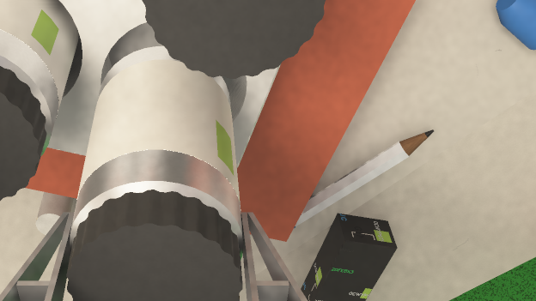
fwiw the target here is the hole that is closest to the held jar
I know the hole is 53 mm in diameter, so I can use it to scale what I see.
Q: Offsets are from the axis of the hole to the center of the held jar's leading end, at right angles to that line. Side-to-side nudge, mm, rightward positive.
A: 3 mm

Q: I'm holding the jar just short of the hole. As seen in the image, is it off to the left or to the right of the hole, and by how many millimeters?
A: To the left, 3 mm

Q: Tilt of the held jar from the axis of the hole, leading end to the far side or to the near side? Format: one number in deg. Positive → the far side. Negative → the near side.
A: 0

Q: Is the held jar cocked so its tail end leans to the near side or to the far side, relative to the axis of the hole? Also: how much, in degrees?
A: 0°
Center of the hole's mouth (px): (173, 87)
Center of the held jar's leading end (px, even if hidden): (164, 104)
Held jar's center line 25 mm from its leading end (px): (162, 146)
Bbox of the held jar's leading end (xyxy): [104, 49, 224, 153]
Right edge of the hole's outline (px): (246, 91)
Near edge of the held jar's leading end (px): (166, 49)
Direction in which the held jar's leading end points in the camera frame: [0.00, -0.68, 0.73]
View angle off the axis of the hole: 30°
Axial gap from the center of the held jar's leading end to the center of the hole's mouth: 12 mm
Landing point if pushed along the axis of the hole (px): (165, 87)
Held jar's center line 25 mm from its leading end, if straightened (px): (162, 146)
